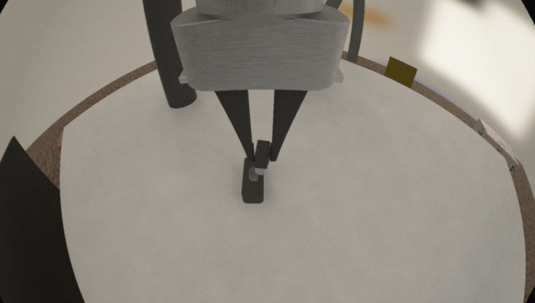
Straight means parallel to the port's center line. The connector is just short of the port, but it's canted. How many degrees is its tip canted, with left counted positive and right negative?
+10°
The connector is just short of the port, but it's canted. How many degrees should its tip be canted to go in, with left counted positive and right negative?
-10°
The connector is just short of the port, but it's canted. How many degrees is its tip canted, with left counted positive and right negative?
+10°
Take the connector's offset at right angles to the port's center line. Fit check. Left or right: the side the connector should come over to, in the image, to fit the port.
Left
